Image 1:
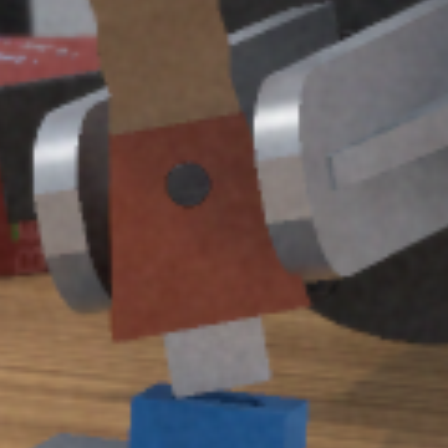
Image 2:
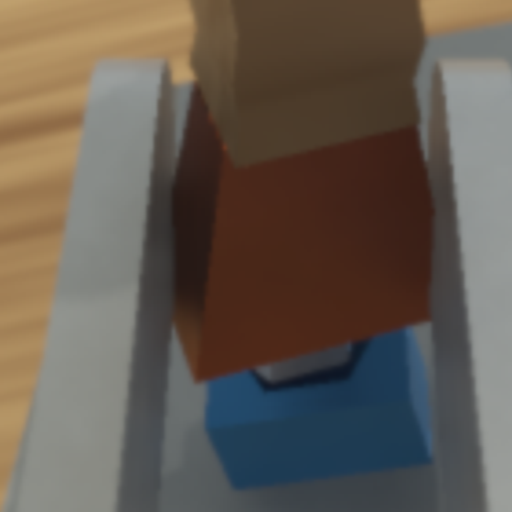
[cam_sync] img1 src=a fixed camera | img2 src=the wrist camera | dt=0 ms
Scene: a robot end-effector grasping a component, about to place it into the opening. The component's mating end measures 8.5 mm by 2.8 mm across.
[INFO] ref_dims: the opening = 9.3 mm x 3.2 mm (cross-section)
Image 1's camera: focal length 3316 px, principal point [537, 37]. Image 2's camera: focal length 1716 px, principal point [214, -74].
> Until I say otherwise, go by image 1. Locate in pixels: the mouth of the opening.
[221, 398]
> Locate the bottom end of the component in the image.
[222, 387]
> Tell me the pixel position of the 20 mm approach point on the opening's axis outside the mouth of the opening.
[238, 169]
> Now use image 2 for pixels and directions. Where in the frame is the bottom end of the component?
[302, 357]
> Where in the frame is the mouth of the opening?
[306, 366]
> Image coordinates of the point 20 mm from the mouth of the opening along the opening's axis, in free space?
[224, 160]
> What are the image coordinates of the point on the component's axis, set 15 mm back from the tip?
[302, 196]
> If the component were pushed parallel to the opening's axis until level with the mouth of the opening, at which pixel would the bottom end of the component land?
[306, 366]
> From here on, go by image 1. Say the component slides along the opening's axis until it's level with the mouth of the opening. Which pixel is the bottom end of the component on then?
[221, 398]
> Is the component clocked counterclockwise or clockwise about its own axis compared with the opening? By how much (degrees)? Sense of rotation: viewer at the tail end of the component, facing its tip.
19° counterclockwise
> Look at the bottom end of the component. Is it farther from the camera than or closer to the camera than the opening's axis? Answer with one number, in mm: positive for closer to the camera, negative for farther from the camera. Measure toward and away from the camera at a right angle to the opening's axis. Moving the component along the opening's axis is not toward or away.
0.0
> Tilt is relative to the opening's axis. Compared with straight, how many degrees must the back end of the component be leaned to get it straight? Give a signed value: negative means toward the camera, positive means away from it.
-3°
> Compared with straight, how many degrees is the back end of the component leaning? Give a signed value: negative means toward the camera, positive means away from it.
+3°
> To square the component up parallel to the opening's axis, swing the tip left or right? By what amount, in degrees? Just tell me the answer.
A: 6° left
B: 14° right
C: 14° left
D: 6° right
C
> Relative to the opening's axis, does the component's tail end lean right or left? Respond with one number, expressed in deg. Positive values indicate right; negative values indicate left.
-14
